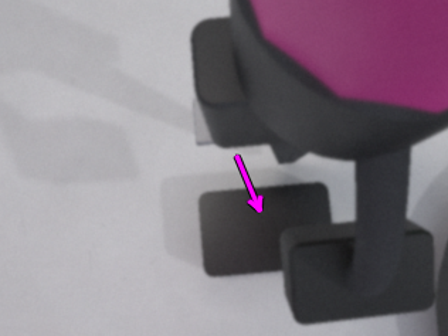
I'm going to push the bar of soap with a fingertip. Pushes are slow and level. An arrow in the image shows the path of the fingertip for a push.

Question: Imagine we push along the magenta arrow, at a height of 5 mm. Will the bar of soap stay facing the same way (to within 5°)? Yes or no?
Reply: Yes
